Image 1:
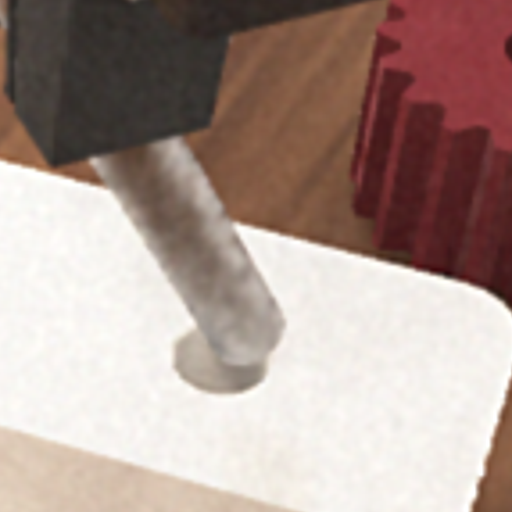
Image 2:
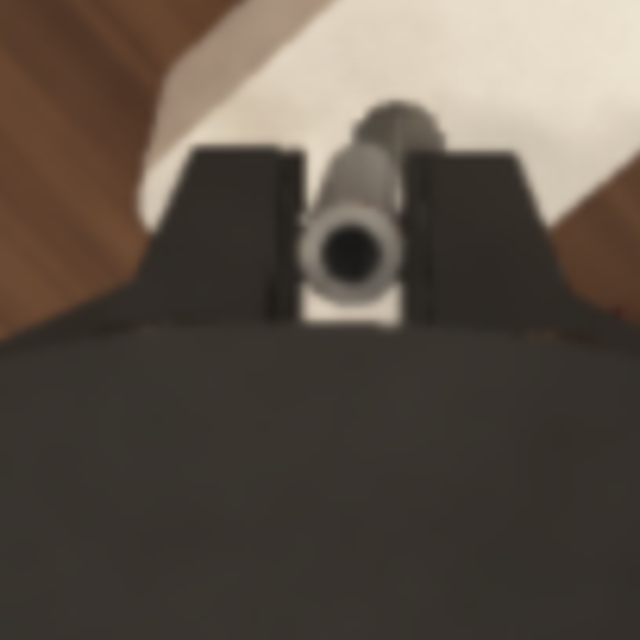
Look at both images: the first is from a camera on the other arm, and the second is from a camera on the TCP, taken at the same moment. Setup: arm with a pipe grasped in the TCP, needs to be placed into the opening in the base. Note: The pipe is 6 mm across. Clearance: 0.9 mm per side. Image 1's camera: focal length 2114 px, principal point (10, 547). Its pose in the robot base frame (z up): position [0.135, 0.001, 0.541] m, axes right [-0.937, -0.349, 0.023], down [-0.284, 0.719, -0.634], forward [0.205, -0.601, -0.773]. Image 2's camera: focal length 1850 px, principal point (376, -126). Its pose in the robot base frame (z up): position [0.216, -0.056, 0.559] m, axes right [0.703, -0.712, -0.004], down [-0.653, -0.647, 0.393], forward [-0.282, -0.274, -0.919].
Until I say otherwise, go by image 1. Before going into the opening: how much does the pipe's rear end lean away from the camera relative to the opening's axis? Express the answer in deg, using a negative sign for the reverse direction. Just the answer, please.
-16

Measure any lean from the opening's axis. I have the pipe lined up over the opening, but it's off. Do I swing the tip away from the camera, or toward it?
Toward the camera.

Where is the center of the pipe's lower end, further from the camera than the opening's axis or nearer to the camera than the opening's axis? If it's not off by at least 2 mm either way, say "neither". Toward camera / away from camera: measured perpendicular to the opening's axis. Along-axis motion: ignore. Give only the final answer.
Nearer

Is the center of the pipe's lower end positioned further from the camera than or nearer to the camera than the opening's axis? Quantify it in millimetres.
Nearer, 2.5 mm

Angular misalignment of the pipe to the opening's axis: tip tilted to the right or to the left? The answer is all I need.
Right

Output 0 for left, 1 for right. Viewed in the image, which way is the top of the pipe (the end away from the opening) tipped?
0

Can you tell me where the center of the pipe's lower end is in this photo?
(247, 330)

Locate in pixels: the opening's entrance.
(221, 357)

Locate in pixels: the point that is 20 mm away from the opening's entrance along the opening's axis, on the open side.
(249, 158)

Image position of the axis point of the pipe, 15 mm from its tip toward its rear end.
(180, 221)

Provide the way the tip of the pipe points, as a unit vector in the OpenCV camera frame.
[0.40, 0.42, 0.81]

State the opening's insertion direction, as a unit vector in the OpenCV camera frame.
[-0.02, 0.63, 0.77]

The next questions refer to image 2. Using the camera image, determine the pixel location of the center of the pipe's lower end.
(360, 179)

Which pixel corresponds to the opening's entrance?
(396, 143)

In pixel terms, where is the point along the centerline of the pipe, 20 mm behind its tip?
(357, 203)

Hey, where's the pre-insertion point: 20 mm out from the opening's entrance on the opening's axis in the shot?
(398, 283)

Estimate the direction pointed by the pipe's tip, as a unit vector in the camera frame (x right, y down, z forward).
[0.00, 0.08, 1.00]

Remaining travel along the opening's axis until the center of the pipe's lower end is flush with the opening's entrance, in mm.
5.7 mm

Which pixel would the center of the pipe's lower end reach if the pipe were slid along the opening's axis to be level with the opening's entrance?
(360, 142)

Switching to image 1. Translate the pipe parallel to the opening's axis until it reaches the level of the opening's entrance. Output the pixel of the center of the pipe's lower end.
(239, 383)

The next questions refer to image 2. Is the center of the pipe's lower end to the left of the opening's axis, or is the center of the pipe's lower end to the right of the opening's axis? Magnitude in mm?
Left, 3.0 mm

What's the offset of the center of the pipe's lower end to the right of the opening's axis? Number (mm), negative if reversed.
-3.0
